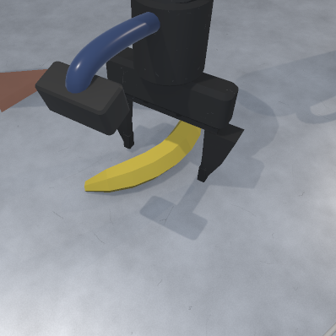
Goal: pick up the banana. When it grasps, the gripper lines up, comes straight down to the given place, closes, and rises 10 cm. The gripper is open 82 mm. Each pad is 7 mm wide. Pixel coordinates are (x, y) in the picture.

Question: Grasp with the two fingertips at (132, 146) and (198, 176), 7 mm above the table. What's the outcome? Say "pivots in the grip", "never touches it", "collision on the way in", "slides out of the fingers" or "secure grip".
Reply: secure grip
